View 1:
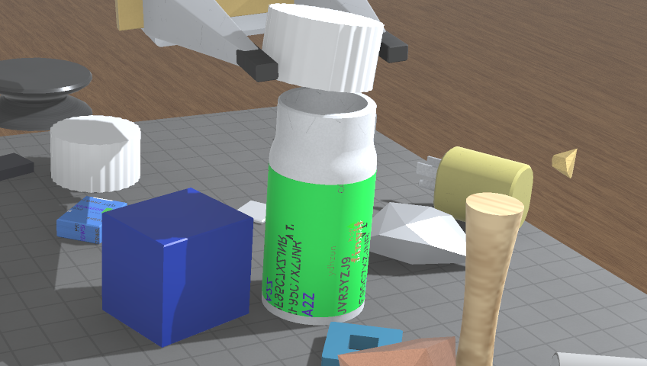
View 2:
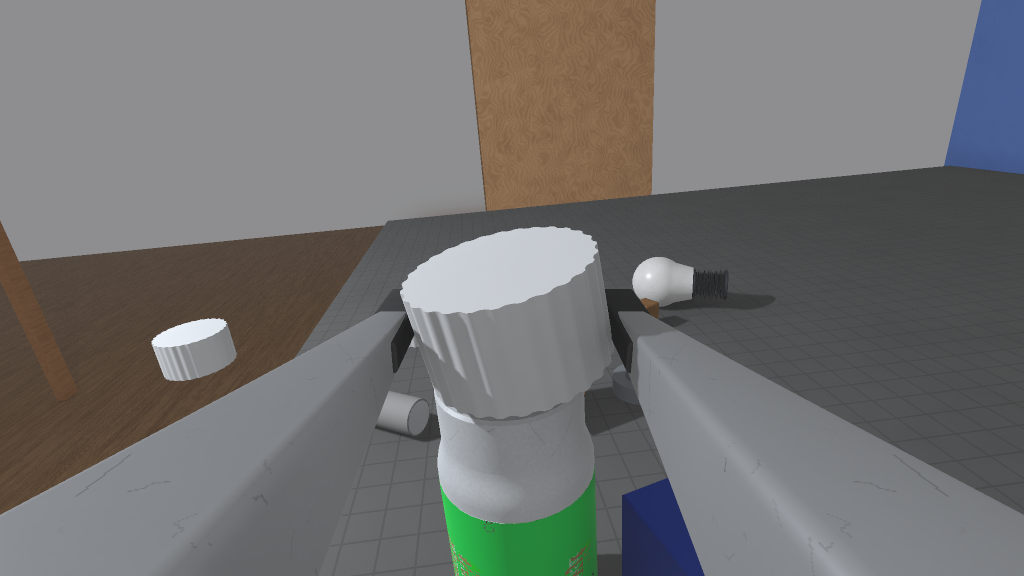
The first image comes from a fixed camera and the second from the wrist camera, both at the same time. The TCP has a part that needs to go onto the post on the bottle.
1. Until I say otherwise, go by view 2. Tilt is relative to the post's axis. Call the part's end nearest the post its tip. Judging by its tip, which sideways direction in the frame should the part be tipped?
Left

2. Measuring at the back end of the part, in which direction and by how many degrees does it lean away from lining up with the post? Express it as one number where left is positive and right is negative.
+8°

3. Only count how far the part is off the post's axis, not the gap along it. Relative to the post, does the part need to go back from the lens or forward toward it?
Back from the lens, 4.3 mm.

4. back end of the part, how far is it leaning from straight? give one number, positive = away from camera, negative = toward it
-4°

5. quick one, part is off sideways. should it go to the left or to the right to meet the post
to the left

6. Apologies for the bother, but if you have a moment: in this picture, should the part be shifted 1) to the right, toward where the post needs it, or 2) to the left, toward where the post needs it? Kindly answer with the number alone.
2
